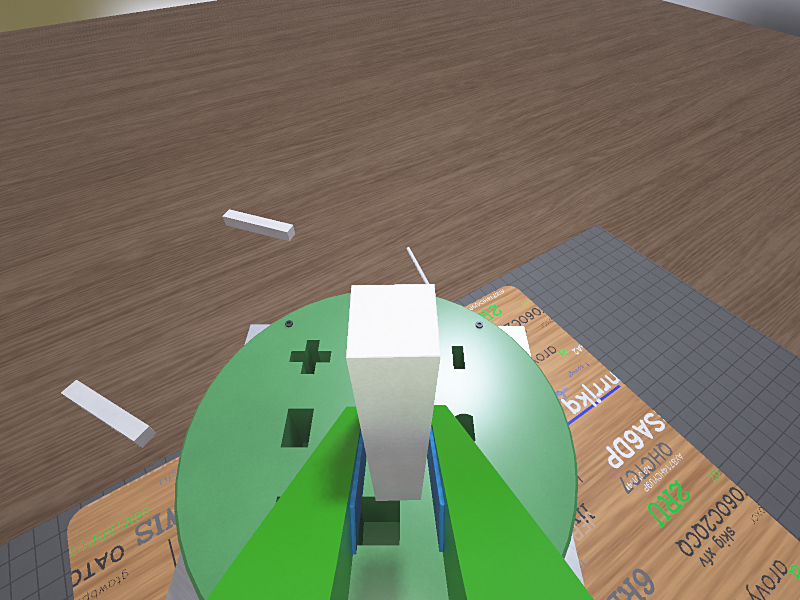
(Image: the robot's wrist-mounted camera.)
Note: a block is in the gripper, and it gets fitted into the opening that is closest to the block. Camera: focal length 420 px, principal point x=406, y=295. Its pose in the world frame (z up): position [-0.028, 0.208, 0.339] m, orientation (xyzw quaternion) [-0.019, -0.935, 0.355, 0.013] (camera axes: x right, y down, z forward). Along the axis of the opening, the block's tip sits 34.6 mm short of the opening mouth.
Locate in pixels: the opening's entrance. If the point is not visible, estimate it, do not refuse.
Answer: x=377, y=520

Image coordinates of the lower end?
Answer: x=398, y=476

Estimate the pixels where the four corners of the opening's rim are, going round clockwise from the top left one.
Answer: x=357, y=496, x=400, y=496, x=399, y=545, x=354, y=545

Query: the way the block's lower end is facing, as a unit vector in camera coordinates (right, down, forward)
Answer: [-0.01, 0.62, 0.78]

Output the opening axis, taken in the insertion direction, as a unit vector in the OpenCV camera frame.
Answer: [-0.01, 0.66, 0.75]

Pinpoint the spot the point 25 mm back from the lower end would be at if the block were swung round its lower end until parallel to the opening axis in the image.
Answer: x=397, y=447

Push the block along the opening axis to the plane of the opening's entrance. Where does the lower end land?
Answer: x=398, y=506

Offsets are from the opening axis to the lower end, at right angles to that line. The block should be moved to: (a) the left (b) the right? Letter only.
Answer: a

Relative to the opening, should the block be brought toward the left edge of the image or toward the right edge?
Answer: It should be brought toward the left edge.

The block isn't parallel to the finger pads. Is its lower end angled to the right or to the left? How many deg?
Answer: 0°

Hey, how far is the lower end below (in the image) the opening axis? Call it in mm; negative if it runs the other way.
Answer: -5

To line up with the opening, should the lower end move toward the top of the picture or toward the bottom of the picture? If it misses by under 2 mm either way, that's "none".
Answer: Down

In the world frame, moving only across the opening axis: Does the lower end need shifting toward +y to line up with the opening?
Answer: Yes

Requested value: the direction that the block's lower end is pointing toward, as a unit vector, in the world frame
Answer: [-0.01, -0.05, -1.00]

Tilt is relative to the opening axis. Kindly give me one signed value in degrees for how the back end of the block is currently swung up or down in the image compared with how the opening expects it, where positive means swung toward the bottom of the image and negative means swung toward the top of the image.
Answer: +3°

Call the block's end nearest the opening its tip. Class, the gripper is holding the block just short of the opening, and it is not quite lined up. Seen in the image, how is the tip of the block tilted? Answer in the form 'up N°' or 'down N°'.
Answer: up 3°

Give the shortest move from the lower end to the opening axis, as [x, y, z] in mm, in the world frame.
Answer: [8.0, 4.4, 0.0]

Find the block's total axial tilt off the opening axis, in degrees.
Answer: 3
